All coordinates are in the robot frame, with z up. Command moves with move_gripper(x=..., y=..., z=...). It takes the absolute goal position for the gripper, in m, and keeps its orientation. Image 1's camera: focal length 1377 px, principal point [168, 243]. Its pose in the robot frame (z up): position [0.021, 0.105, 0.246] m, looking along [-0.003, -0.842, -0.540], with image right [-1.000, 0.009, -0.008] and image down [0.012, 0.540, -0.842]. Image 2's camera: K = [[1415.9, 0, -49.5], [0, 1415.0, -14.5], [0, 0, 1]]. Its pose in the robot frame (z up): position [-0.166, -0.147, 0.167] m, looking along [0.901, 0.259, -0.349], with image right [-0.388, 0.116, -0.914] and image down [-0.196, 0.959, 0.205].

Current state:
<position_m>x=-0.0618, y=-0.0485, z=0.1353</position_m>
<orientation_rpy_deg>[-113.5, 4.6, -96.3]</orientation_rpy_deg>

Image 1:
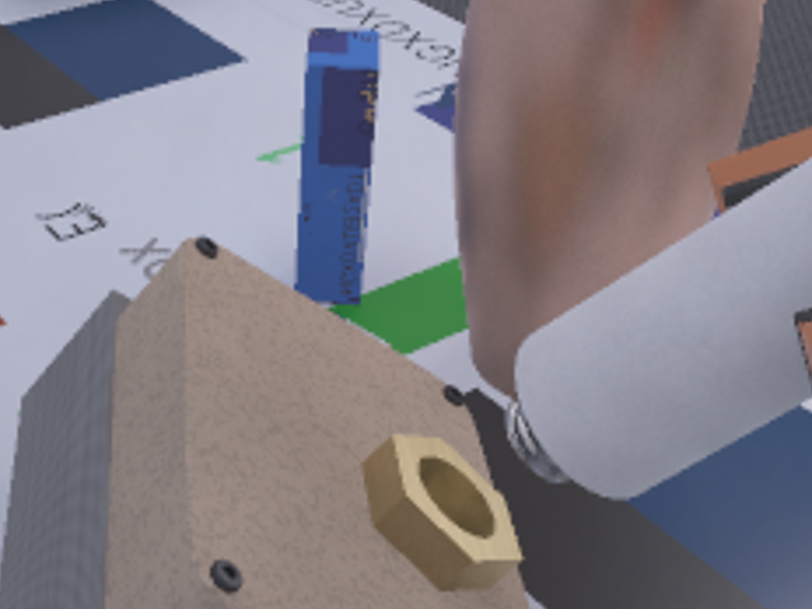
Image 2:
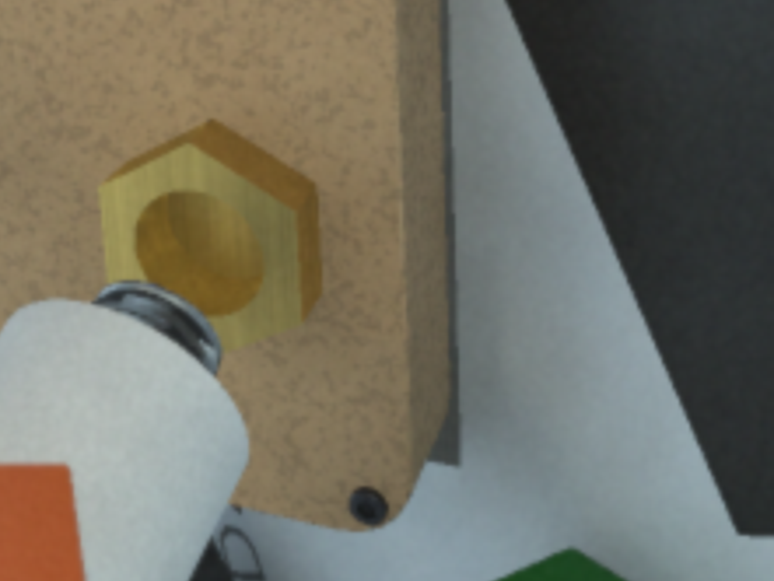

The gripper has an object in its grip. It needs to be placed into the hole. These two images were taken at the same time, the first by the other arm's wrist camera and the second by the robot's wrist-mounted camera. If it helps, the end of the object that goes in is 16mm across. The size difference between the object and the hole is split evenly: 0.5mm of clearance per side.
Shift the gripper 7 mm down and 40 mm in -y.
move_gripper(x=-0.0618, y=-0.0885, z=0.1283)
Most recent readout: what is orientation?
[-113.5, 4.6, -96.3]
